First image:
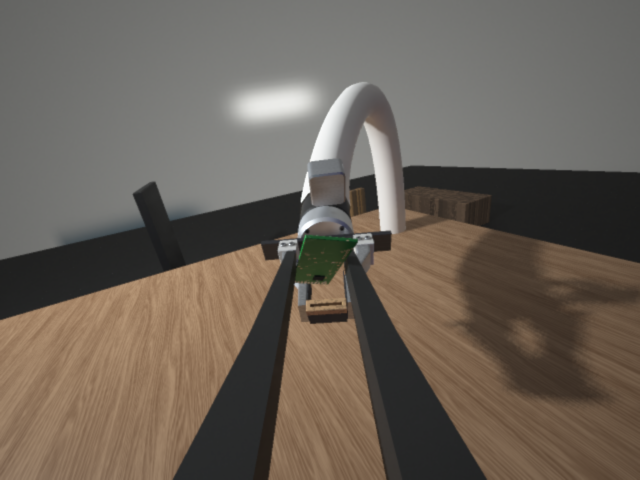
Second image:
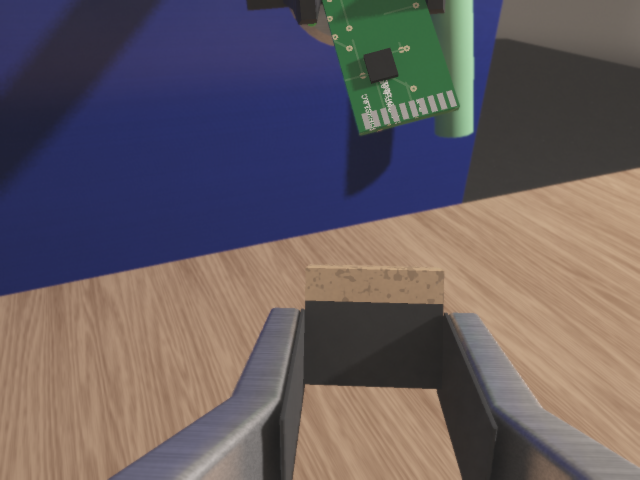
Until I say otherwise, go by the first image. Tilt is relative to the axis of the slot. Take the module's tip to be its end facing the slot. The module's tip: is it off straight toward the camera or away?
Away, by 14°.

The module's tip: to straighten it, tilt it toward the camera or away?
Toward, by 14°.

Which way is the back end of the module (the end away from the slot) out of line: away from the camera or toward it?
Toward it

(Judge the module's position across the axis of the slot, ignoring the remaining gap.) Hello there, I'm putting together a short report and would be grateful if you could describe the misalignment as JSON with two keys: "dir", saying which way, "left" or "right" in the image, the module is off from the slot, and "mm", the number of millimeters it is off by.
{"dir": "left", "mm": 6.5}

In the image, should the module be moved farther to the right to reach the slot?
Yes

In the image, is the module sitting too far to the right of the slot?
No

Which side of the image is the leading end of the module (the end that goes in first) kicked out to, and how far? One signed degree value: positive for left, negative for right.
13°

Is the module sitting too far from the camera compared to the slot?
Yes

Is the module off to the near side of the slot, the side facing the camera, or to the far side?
far

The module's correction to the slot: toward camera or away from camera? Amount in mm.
Toward camera, 2.2 mm.
